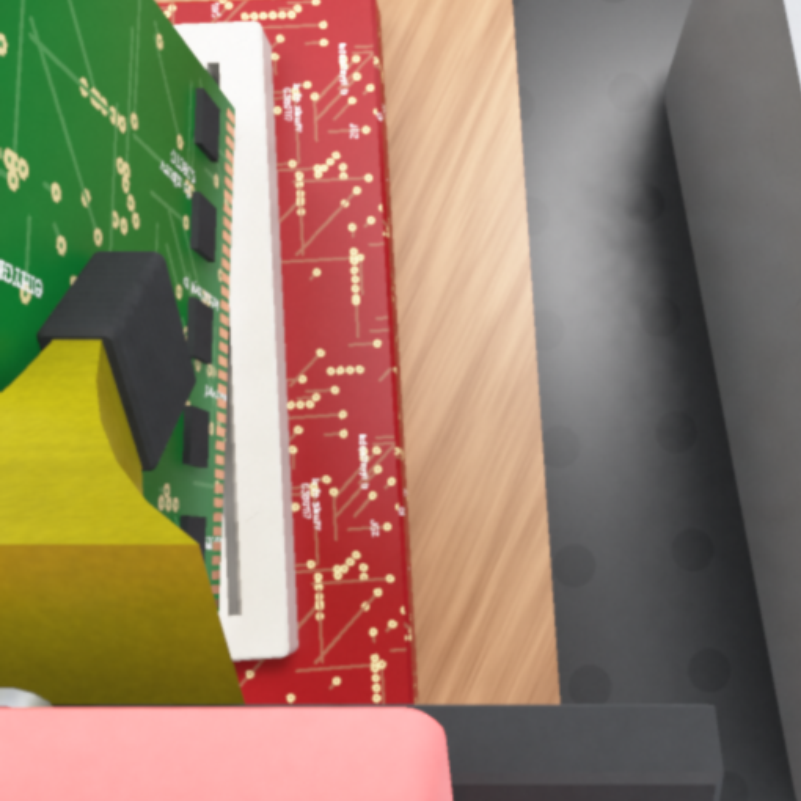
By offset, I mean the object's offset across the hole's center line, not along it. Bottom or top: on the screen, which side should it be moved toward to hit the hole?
top

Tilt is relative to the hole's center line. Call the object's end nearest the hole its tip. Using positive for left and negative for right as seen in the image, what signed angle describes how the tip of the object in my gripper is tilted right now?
-3°

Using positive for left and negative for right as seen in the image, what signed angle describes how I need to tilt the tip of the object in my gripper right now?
3°

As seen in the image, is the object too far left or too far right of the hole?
Too far right

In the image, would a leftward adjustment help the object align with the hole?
Yes

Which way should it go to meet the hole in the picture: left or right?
Left

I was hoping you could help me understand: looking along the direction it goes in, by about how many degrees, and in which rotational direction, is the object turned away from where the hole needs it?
4° clockwise
